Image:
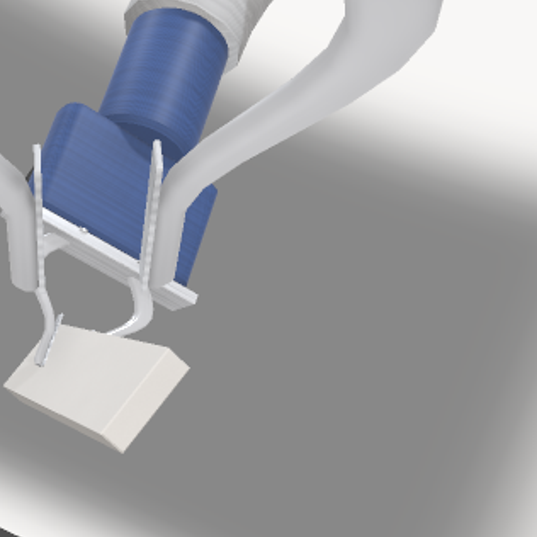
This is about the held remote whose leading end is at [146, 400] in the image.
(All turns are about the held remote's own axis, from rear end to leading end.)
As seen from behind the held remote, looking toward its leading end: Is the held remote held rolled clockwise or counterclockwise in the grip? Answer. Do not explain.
Counterclockwise
